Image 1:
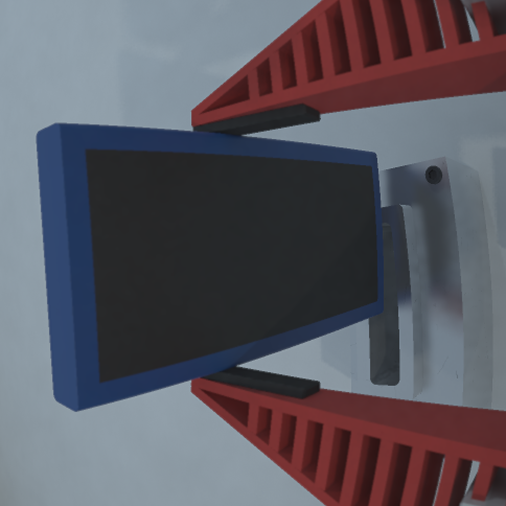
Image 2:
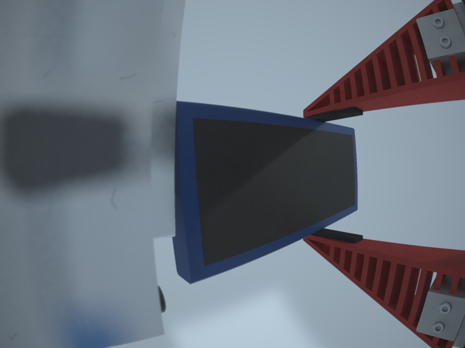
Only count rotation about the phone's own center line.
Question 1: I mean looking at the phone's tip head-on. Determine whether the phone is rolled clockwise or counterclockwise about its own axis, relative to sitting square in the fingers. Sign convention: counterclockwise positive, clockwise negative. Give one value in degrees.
0
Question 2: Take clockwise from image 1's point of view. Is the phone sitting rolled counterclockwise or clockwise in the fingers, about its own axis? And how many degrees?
0 degrees
